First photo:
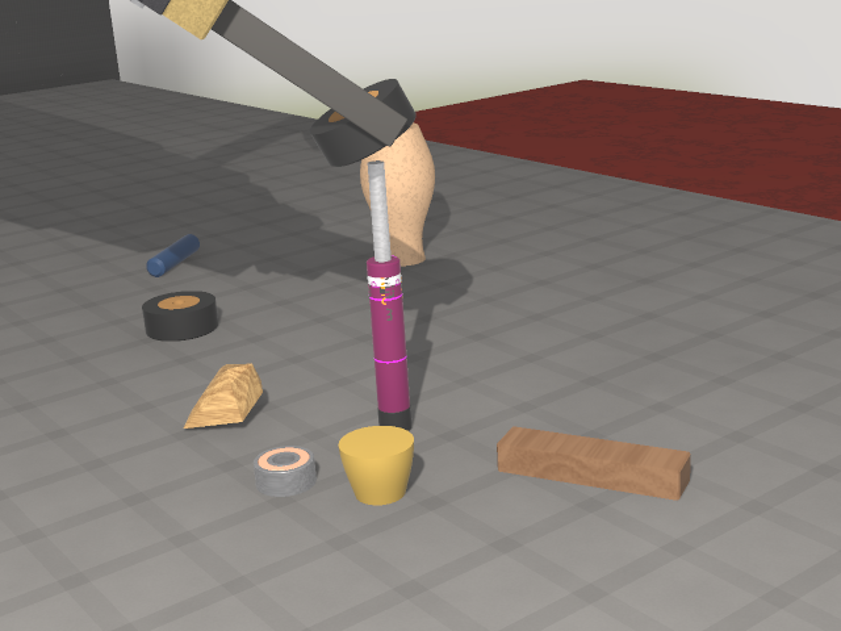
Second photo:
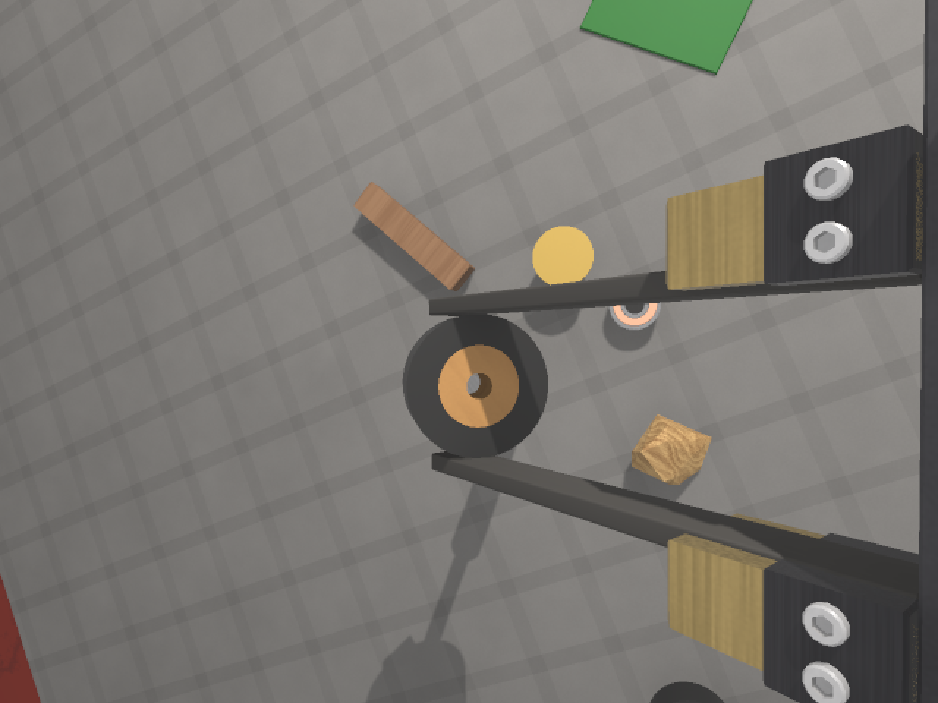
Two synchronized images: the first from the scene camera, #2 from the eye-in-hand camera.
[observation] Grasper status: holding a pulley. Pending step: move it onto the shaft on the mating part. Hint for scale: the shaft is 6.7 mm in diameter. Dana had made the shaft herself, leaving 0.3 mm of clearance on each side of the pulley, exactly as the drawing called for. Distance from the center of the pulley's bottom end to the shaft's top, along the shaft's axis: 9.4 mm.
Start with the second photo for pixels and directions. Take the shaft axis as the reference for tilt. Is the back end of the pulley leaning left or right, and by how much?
Right, 26°
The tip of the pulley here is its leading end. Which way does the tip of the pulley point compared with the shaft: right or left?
Left
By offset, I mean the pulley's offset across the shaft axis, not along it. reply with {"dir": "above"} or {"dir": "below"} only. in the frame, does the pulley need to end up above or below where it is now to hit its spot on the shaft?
{"dir": "below"}
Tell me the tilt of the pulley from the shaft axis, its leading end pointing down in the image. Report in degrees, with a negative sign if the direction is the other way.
-1
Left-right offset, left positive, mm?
-1 mm
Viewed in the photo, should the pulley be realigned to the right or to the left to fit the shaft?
Left
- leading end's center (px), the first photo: [373, 139]
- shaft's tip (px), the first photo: [375, 162]
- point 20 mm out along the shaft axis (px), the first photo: [371, 111]
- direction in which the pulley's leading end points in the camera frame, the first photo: [0.48, 0.78, 0.39]
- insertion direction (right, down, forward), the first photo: [0.06, 0.94, 0.34]
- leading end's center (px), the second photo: [468, 381]
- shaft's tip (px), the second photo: [473, 386]
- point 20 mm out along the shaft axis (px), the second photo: [456, 391]
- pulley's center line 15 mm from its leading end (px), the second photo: [479, 386]
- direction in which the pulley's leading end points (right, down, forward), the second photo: [-0.20, -0.03, 0.98]
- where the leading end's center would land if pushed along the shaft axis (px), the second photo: [476, 380]
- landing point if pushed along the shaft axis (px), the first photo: [374, 163]
